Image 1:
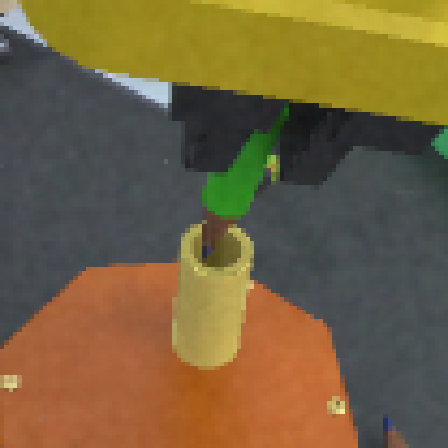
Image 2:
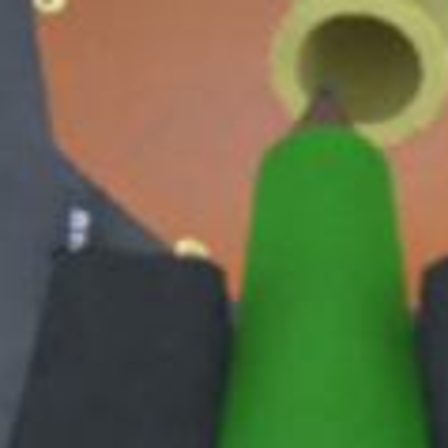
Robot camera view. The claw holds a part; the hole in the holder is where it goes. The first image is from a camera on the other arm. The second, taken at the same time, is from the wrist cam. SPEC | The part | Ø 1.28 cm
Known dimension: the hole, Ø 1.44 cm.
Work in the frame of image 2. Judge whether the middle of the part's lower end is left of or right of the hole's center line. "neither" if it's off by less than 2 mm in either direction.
Left
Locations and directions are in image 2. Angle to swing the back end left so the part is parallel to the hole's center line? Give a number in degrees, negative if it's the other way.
10
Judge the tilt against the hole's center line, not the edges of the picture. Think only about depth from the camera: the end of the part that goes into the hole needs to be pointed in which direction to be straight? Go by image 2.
Toward the camera
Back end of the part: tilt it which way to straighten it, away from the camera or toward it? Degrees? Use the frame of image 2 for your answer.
Away from the camera, 6°
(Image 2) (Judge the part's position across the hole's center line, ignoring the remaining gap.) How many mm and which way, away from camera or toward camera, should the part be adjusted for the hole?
4 mm toward the camera.
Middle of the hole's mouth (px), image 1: (216, 248)
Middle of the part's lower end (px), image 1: (203, 256)
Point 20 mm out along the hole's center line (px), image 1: (222, 199)
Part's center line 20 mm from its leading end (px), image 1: (223, 205)
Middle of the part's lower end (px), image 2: (323, 91)
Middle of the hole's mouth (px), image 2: (358, 70)
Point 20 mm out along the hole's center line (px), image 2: (323, 157)
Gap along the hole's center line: 0 mm
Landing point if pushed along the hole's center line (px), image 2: (324, 90)
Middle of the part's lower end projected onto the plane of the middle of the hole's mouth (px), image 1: (203, 256)
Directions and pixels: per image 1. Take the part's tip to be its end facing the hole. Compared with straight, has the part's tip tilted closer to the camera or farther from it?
Closer to the camera.
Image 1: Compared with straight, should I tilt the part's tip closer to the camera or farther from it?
Farther from the camera.
